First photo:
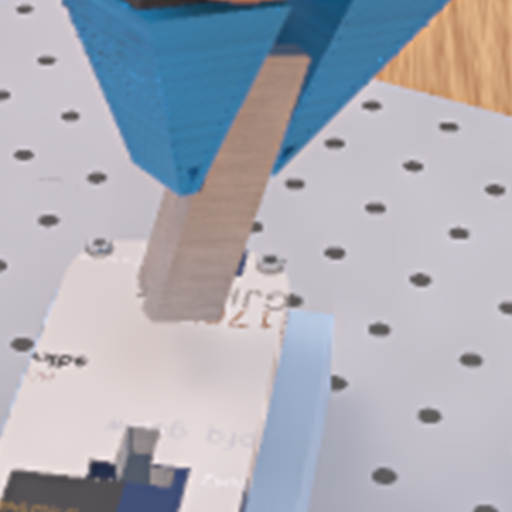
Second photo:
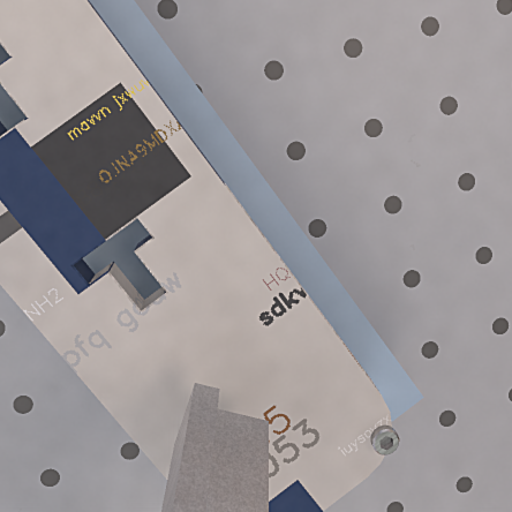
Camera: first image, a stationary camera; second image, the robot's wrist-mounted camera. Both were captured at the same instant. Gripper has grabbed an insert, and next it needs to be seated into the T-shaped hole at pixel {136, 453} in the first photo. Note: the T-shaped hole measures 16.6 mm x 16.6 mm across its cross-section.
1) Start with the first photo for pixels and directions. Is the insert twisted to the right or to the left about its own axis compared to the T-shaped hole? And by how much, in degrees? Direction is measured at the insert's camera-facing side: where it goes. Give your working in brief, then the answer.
Across its tip, its midline runs from x=134, y=300 to x=201, y=297
Matched to the T-shaped hole, that would run from x=130, y=286 to x=206, y=311
So it's rolled about 38° to the right
So: right, 38 deg
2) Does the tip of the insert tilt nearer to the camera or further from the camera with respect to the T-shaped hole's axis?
nearer
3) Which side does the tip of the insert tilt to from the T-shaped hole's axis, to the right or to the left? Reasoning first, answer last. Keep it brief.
Tip at x=168, y=299
30 mm back along its center line: x=209, y=172
If it were straight, that would be at x=167, y=175
The difference has a component of 42.8 px to the right
At about 5.08 px/mm, that's 42.8 / 5.08 = 8.4 mm
Its back end leans asin(8.4 / 30) = 16° that way, so its tip points to the left
So: left
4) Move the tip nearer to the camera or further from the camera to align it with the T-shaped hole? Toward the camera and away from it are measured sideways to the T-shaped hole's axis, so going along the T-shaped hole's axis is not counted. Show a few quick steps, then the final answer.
The first photo: tip at x=168, y=299, T-shaped hole at x=136, y=453
The second photo: tip at x=224, y=423, T-shaped hole at x=129, y=272
Let g be the gap along the axis, d the offset away from the first photo's camera, and s the offset to the right in the first photo
s ≈ 6.9 mm
In the first photo it looks 31.2 mm out along the axis: 0.76 g + 0.65 d - 0.01 s = 31.2
In the second photo it looks 28.9 mm across the axis (right is positive): 0.95 d - 0.32 s = 28.9
Solving: g = 13.1 mm, d = 32.7 mm
So: nearer
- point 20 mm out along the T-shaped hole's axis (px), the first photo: x=134, y=372
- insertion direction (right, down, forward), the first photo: [0.01, 0.82, 0.58]
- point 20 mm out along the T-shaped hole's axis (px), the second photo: x=114, y=306
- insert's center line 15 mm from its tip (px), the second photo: x=217, y=494
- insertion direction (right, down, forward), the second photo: [-0.12, -0.10, 0.99]
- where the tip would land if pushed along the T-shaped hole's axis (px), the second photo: x=221, y=389
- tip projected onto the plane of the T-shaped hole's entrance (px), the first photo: x=168, y=350
